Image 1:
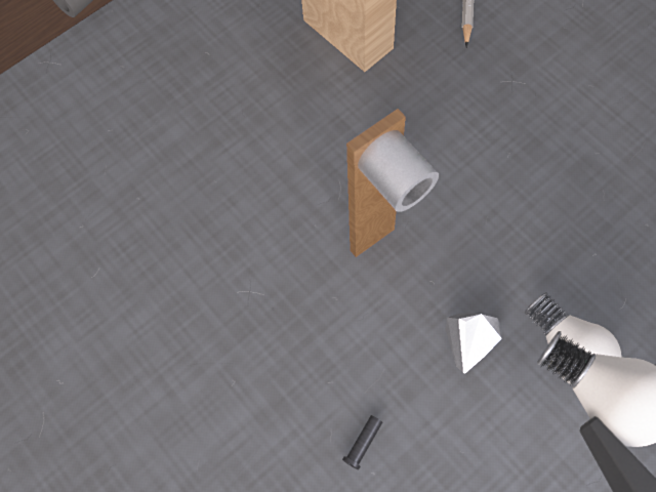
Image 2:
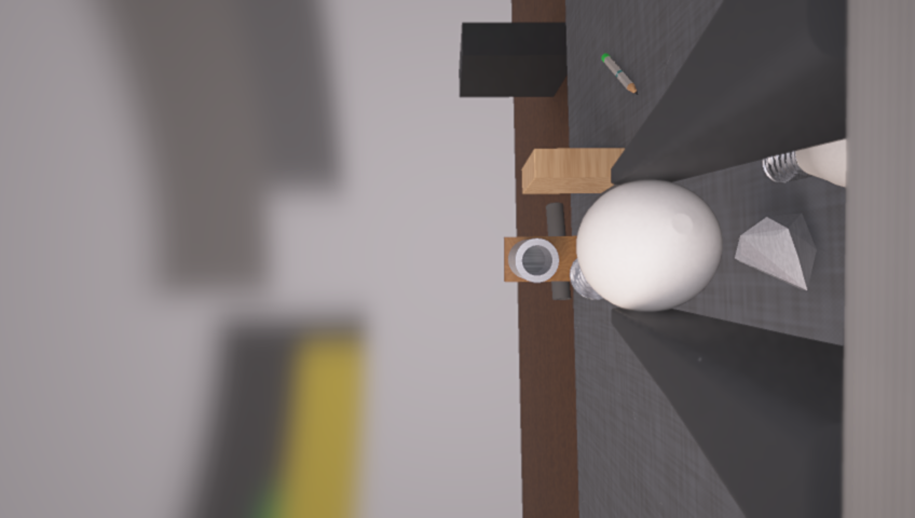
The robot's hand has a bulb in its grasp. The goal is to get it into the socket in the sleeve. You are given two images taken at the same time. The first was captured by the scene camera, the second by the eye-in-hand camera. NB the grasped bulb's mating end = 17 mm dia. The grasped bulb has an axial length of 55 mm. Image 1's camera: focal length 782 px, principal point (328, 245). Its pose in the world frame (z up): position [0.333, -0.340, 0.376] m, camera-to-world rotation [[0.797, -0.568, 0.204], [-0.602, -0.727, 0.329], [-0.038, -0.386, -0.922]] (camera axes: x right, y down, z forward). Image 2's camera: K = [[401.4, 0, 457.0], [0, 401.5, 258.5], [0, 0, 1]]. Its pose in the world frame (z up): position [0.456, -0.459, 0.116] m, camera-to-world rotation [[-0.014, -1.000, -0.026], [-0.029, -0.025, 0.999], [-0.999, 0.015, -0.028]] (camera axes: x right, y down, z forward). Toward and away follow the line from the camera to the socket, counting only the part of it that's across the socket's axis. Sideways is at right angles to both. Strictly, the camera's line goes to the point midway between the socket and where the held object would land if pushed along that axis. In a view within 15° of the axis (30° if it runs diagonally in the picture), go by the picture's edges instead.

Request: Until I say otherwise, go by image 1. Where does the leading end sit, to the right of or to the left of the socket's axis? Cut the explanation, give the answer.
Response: left
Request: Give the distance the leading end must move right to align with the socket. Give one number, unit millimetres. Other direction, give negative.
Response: 3.0
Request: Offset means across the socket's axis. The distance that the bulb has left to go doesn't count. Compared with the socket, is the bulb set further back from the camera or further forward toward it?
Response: Further forward
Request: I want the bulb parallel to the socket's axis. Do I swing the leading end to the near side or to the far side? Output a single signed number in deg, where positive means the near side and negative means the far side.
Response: -7
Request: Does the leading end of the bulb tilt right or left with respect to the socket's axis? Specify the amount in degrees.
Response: left, 15°
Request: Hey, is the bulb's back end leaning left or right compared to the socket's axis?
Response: right
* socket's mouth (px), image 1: (417, 192)
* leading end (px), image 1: (547, 346)
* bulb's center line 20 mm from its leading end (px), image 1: (591, 375)
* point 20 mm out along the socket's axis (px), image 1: (446, 224)
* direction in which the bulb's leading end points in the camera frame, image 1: [-0.80, -0.54, 0.24]
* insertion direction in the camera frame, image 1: [-0.60, -0.73, 0.33]
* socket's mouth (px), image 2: (537, 260)
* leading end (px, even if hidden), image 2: (592, 276)
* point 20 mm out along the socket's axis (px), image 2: (545, 261)
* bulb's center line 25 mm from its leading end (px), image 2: (623, 258)
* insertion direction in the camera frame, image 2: [-0.03, -0.03, 1.00]
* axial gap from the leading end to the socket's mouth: 86.5 mm
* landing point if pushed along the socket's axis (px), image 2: (536, 266)
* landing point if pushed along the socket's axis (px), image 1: (411, 196)
